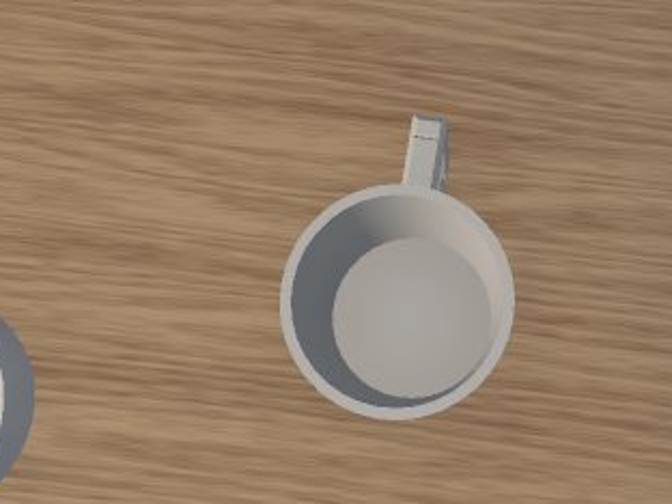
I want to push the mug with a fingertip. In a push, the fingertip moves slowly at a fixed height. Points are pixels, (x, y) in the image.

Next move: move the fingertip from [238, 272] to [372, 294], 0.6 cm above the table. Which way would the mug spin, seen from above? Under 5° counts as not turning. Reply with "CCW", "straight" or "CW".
straight
